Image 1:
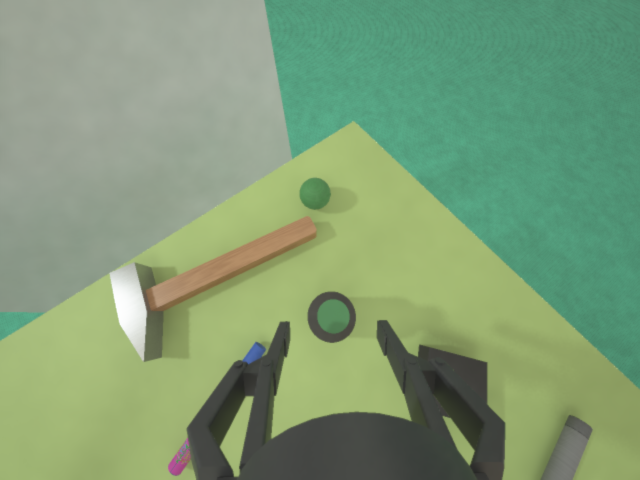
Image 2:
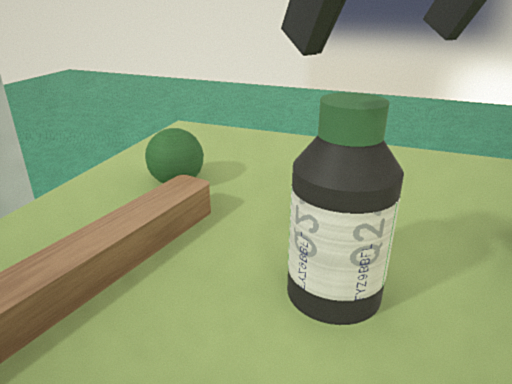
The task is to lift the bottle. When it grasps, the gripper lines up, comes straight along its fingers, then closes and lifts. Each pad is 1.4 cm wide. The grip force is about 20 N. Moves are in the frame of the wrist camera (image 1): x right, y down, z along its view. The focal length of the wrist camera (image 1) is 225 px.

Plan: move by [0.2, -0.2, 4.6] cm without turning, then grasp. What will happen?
It's held firmly, and lifts cleanly.

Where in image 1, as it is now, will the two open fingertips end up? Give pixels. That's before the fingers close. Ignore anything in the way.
[298, 308] and [366, 308]
